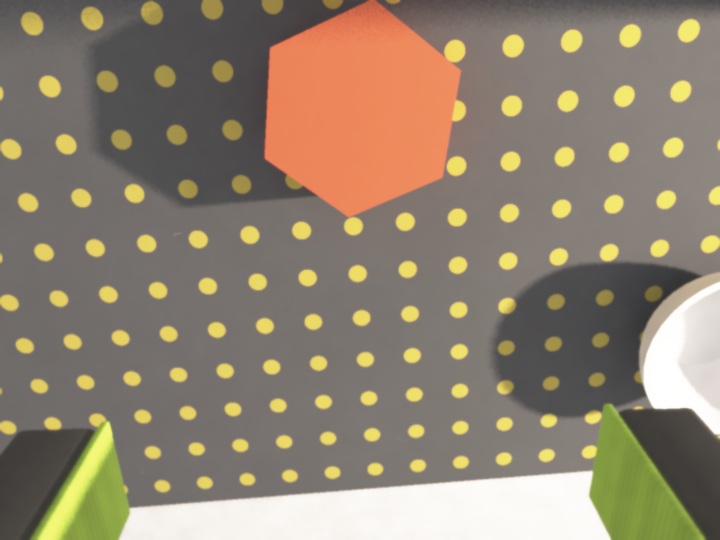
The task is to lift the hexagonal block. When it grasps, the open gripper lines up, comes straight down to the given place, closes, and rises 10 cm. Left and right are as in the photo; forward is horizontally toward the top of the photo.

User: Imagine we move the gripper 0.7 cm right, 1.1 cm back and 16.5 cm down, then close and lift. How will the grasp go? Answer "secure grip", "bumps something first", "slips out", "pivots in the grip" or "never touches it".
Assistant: slips out
